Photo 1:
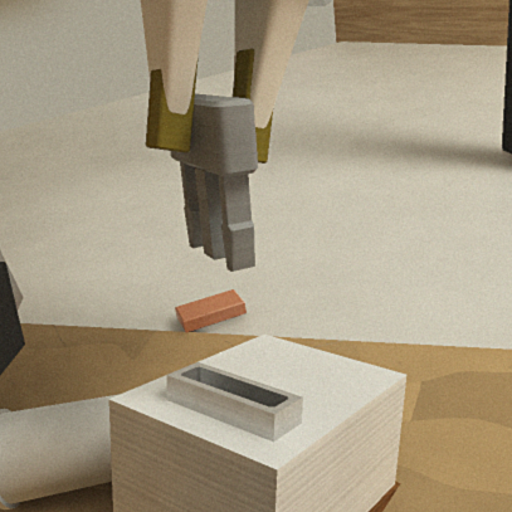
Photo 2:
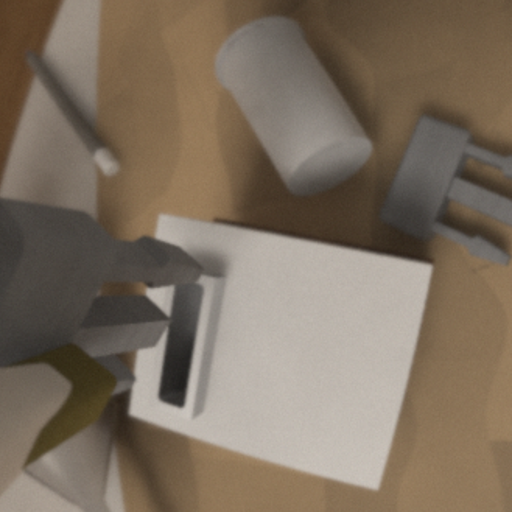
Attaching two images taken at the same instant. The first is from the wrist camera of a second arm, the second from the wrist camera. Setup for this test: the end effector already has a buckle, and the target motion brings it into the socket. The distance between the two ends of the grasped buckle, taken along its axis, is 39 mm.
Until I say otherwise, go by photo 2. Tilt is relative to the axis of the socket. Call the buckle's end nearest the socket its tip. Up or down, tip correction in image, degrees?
Up 5°

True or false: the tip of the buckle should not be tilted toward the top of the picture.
False

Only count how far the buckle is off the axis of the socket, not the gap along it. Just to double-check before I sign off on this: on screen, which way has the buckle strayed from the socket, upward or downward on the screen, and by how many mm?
Upward, 6.1 mm

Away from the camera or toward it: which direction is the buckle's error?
Toward the camera.

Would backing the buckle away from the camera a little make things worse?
No

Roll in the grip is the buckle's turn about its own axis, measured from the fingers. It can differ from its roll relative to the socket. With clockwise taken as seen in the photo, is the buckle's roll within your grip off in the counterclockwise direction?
No

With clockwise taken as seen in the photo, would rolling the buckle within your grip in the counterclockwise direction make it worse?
No

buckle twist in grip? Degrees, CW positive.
+2°

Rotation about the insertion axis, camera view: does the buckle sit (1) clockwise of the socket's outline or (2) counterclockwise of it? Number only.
1

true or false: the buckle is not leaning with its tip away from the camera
true

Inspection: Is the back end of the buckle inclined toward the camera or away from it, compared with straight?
The back end is inclined 6° away from the camera.

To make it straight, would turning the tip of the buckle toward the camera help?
No
